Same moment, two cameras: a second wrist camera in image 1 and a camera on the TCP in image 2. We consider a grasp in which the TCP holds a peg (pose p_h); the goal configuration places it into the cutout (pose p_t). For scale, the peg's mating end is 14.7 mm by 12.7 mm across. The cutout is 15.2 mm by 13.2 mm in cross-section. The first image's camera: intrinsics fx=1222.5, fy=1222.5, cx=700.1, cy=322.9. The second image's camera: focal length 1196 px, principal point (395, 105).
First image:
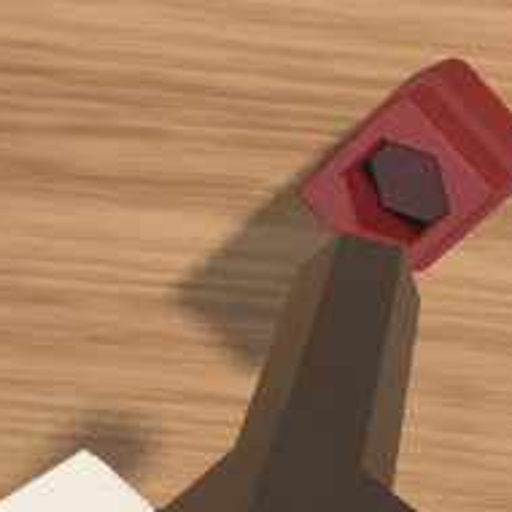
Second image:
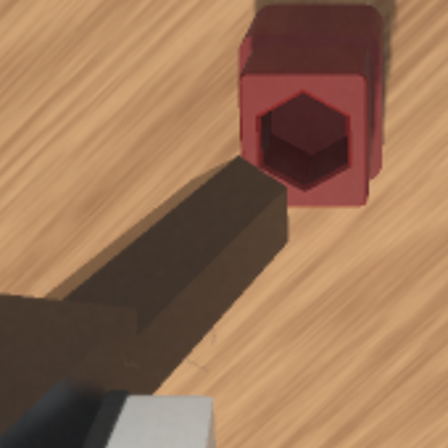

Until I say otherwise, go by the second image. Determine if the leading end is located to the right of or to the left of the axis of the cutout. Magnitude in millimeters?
left, 6 mm
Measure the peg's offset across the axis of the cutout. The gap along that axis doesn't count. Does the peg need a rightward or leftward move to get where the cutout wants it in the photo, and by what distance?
Rightward, 6 mm
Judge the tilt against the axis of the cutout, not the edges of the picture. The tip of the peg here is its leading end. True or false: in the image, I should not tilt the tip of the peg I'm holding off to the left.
False
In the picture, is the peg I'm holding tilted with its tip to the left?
No
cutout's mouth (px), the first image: (394, 194)
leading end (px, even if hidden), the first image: (361, 282)
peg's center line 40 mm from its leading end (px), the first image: (312, 474)
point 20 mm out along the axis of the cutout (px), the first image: (357, 223)
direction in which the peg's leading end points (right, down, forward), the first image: [-0.13, -0.47, 0.87]
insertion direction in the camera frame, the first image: [0.00, -0.29, 0.96]
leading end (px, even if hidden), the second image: (242, 208)
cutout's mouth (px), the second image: (303, 141)
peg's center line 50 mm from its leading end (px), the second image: (42, 396)
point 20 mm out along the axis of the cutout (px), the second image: (293, 188)
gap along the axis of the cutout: 30 mm
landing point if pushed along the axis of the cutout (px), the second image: (267, 134)
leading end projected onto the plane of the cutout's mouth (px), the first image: (416, 228)
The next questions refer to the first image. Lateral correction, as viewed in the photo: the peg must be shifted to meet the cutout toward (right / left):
Left
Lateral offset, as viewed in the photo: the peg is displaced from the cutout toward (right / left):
Right
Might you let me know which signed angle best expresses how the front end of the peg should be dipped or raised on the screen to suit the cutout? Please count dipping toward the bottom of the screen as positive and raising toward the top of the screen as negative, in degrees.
+11°
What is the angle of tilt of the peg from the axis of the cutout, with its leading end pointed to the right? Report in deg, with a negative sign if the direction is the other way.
-8
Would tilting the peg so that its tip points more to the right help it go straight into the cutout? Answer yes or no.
yes
